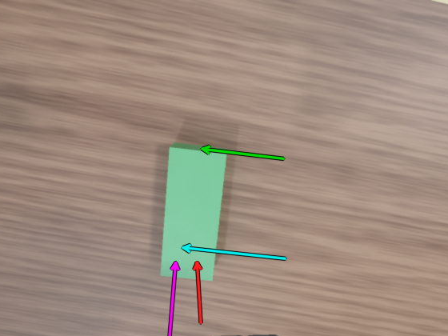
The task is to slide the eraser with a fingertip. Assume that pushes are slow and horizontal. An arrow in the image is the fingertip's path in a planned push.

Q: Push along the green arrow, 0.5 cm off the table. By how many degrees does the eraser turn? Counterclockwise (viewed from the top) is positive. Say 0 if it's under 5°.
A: 31

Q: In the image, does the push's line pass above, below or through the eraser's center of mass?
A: Above it

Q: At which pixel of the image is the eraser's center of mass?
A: (193, 212)
